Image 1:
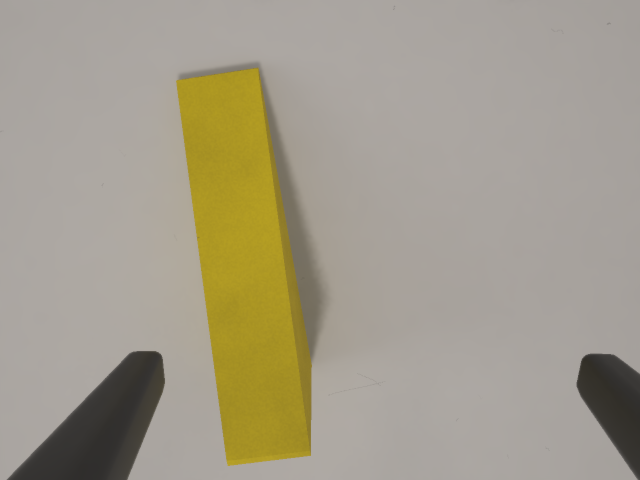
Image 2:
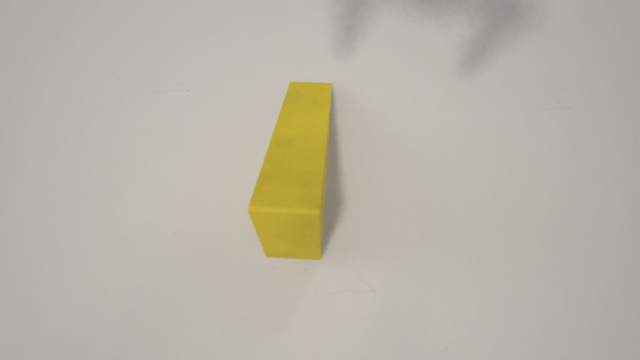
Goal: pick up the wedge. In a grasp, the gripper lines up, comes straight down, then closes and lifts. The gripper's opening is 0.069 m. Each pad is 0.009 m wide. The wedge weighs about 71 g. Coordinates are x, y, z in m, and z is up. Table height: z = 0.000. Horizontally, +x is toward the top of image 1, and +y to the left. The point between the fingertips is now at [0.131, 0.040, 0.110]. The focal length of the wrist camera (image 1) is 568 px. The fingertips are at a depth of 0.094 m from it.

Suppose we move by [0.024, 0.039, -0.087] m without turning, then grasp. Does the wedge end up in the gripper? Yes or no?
No

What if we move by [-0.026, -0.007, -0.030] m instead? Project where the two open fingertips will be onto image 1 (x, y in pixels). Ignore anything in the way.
[237, 391] and [535, 393]

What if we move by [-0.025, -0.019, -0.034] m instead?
[289, 375] and [577, 377]
